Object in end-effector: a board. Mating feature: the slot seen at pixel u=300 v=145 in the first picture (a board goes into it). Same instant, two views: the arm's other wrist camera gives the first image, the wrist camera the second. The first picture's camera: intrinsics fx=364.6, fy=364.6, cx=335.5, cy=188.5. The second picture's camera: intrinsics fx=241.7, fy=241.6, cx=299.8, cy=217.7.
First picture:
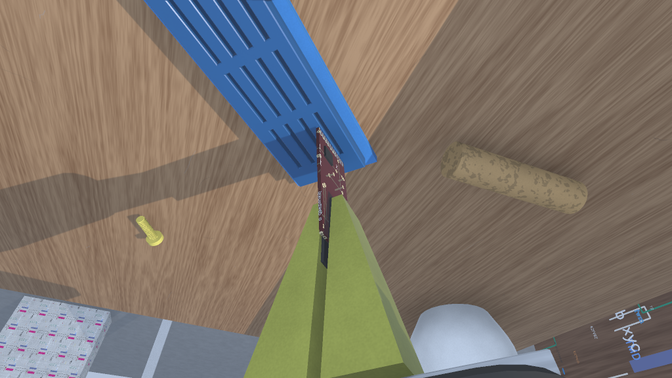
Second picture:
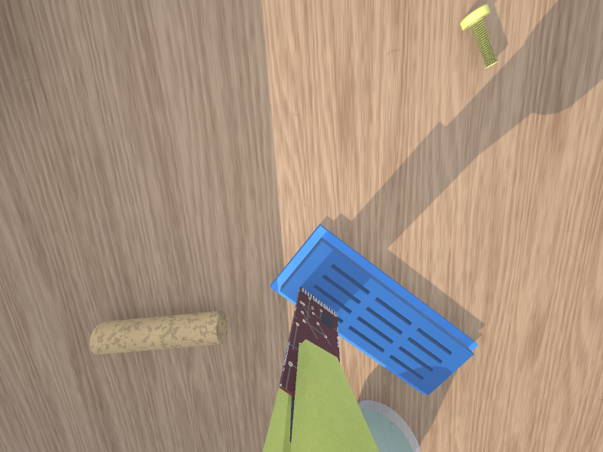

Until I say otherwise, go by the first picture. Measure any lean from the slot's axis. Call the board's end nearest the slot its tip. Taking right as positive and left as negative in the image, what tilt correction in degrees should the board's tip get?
5.9°
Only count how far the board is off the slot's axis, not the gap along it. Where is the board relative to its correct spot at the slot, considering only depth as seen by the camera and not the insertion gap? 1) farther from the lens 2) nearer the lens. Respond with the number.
2
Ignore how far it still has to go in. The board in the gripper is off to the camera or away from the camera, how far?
To the camera, 2.3 mm.
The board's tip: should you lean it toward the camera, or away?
toward
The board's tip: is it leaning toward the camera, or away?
away
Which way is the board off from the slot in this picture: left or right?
right
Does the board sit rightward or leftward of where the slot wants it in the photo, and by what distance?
Rightward, 15.4 mm
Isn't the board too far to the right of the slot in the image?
Yes
